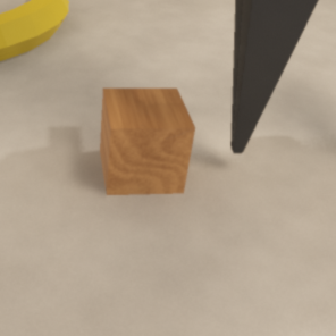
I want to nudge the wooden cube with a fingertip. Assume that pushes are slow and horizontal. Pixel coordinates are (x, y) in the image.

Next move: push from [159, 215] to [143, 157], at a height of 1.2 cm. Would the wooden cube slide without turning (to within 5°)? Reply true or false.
true
